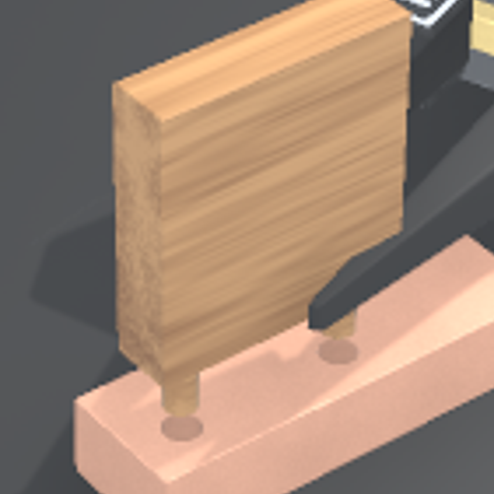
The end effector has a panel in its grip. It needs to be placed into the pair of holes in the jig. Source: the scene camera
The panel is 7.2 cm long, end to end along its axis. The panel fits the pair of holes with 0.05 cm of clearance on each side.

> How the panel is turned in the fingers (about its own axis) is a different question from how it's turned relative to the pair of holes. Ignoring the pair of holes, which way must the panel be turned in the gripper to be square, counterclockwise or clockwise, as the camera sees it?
It must be turned counterclockwise in the gripper.
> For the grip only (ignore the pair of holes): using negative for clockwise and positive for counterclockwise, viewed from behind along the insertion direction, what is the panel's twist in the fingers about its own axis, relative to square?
-21°
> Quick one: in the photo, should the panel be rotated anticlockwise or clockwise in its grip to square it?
It should be rotated anticlockwise in its grip.
